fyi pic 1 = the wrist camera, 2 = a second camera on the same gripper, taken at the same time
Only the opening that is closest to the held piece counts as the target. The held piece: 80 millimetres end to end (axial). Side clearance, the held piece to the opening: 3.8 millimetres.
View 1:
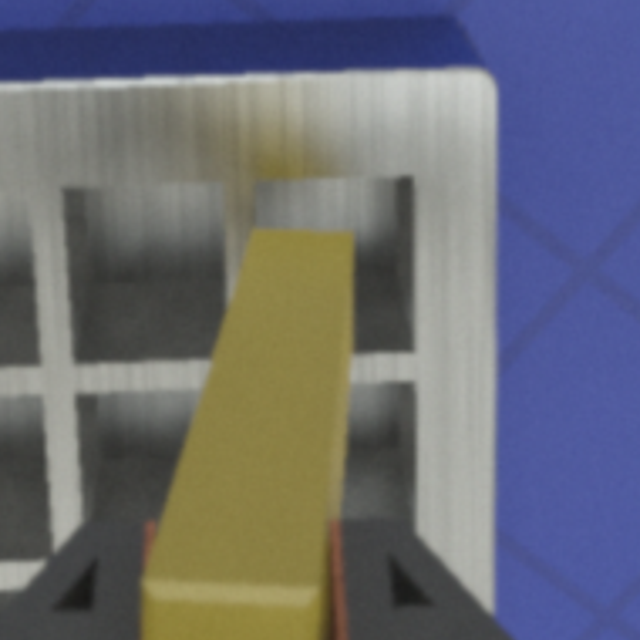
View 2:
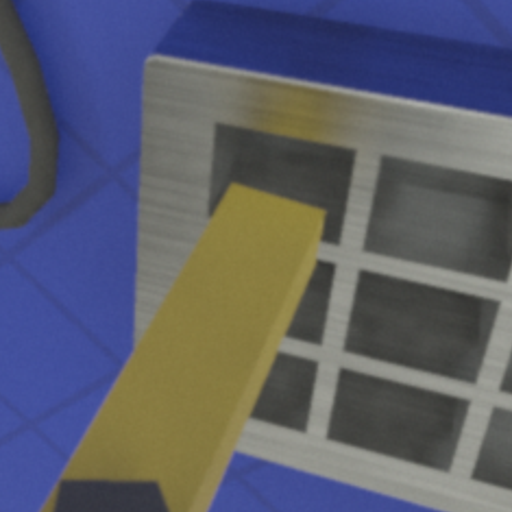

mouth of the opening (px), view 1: [336, 268]
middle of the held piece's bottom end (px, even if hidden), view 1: [302, 291]
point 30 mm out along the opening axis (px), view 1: [354, 390]
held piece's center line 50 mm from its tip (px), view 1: [267, 489]
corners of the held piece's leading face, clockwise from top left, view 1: [260, 232], [346, 235], [345, 349], [259, 346]
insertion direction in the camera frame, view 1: [-0.02, -0.21, 0.98]
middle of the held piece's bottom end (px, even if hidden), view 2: [275, 220]
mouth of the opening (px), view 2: [278, 184]
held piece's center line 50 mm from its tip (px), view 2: [157, 454]
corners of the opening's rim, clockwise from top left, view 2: [215, 121], [357, 149], [339, 246], [207, 216]
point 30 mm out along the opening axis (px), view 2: [236, 294]
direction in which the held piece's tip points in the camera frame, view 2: [0.42, -0.56, 0.72]
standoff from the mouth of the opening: 4.3 mm
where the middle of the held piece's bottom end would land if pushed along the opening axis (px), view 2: [280, 206]
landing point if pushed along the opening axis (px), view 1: [301, 276]
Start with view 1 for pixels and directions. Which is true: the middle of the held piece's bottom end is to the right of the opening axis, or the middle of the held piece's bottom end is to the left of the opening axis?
left
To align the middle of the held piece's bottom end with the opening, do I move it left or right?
right
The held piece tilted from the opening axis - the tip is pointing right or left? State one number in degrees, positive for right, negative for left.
+5.3
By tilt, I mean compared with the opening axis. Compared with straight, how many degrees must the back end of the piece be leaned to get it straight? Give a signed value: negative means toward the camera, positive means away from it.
+6.1°
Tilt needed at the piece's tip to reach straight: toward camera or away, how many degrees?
Toward, 6.1°
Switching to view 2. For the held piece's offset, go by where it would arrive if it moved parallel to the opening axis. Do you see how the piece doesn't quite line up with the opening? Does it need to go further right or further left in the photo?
It needs to go further left.
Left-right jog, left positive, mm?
1.7 mm
